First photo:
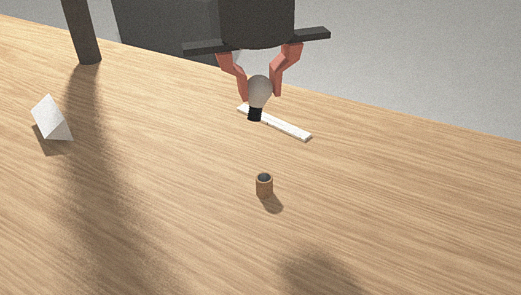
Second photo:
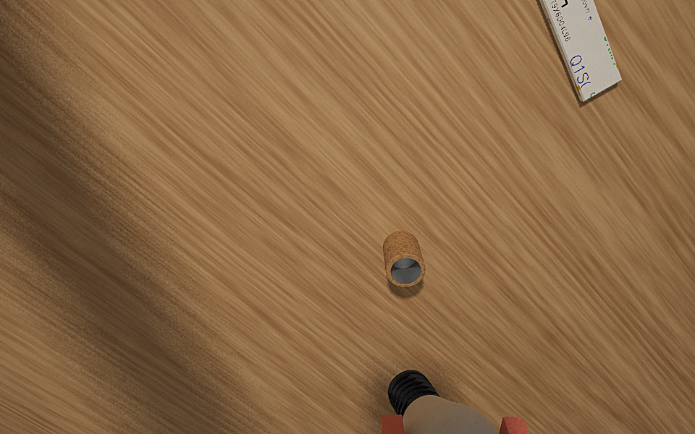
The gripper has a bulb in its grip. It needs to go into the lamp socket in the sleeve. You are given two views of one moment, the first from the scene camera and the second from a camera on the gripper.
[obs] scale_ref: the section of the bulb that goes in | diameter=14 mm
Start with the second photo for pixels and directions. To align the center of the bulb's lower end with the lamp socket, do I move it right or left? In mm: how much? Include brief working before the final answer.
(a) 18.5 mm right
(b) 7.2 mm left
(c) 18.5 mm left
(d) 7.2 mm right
Leading end at [407, 388], lamp socket at [405, 271]
Gap along the axis ≈ 73.2 mm
Pushed straight in, it lands at [389, 265]
Its miss has a component of 15.4 px left
Scale that way ≈ 2.14 px/mm
Offset = 15.4 / 2.14 = 7.2 mm
So: d

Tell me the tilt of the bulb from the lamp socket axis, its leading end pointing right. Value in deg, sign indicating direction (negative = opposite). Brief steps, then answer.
Leading end at [407, 388]
10 mm back along its center line: [420, 408]
If it were straight, that would be at [411, 415]
The difference has a component of 9.8 px right
At about 3.4 px/mm, that's 9.8 / 3.4 = 2.9 mm
Its rear end leans asin(2.9 / 10) = 17° that way, so its leading end points left
So: -17

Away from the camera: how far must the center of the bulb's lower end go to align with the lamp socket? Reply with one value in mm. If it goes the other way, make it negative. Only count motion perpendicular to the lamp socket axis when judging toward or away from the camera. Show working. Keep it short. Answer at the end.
The second photo: leading end at [407, 388], lamp socket at [405, 271]
The first photo: leading end at [253, 119], lamp socket at [264, 177]
Let g be the gap along the axis, d the offset away from the second photo's camera, and s the offset to the right in the second photo
s ≈ -7.2 mm
In the second photo it looks 36.2 mm out along the axis: 0.55 g + 0.84 d + 0.03 s = 36.2
In the first photo it looks 54.7 mm out along the axis: 0.74 g - 0.6 d + 0.3 s = 54.7
Solving: g = 73.2 mm, d = -4.5 mm
So: 4.5

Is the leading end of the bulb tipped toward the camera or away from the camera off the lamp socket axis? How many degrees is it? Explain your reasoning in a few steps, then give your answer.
Leading end at [407, 388]
10 mm back along its center line: [420, 408]
If it were straight, that would be at [411, 415]
The difference has a component of 4.0 px toward the camera
At about 2.4 px/mm, that's 4.0 / 2.4 = 1.7 mm
Its rear end leans asin(1.7 / 10) = 10° that way, so its leading end points away from the camera
So: Away, 10 degrees

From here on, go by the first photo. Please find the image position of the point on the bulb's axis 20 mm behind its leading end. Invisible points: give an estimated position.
[257, 99]

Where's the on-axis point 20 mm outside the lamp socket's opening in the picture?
[263, 163]

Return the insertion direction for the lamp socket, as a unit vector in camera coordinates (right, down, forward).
[0.03, 0.80, 0.60]

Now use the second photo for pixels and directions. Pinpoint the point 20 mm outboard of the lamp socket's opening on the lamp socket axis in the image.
[411, 296]

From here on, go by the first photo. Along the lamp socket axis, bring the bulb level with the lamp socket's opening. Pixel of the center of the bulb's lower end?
[256, 177]
